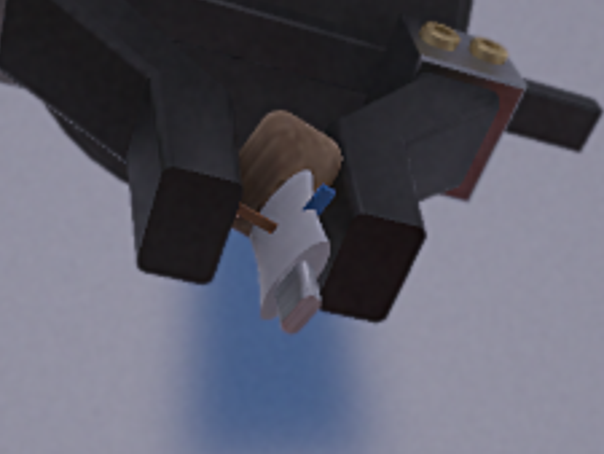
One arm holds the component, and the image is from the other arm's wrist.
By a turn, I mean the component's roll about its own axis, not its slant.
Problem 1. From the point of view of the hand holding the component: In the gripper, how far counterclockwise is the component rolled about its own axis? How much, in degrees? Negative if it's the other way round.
18
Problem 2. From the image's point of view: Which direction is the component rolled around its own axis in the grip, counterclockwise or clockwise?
Clockwise
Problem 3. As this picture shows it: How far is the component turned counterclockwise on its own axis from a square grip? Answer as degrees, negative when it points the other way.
-18
